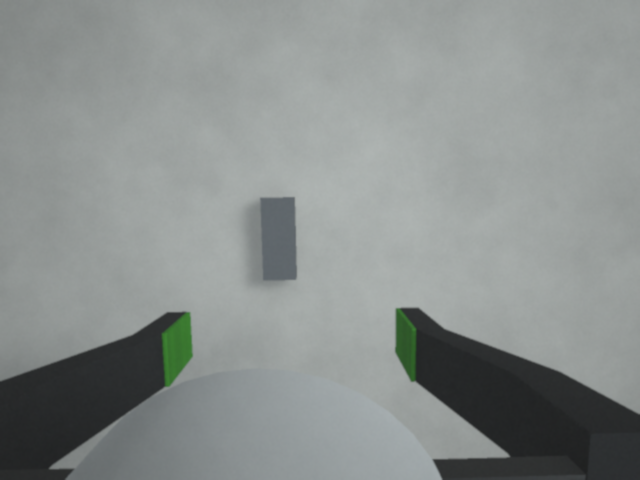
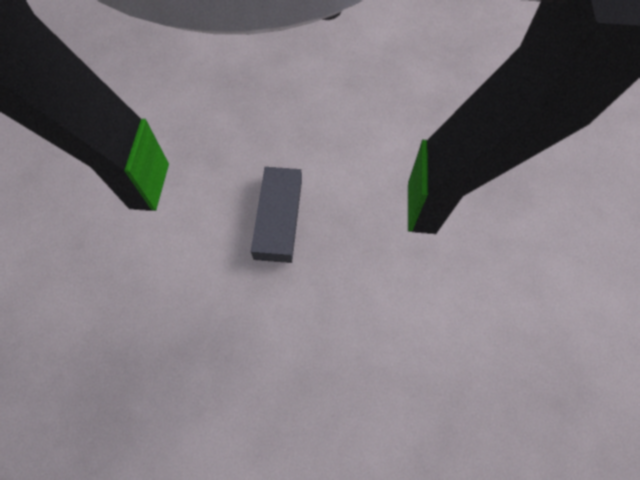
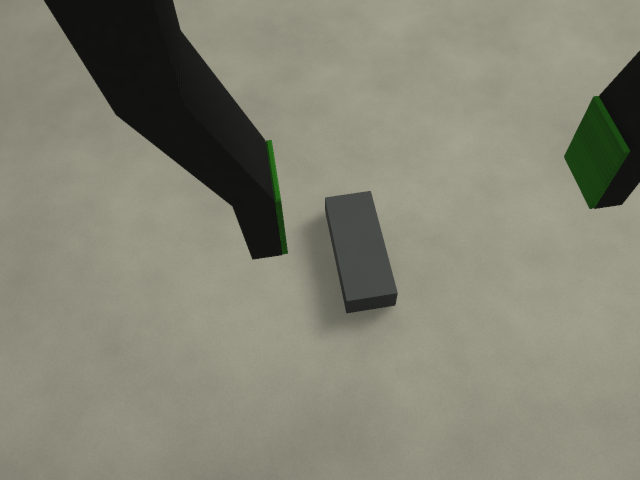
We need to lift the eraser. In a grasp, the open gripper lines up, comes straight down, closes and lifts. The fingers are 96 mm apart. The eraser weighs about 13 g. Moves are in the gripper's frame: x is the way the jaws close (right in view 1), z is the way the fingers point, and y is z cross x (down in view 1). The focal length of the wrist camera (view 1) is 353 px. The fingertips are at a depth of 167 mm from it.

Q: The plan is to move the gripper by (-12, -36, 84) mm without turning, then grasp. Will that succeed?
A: Yes.

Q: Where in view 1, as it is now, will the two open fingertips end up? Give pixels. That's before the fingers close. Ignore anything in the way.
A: (212, 239) and (350, 237)

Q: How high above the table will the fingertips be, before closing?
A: 5 mm

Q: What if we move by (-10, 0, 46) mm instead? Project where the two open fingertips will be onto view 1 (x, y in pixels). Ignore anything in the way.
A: (200, 305) and (360, 302)

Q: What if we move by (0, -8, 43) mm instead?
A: (216, 294) and (378, 291)
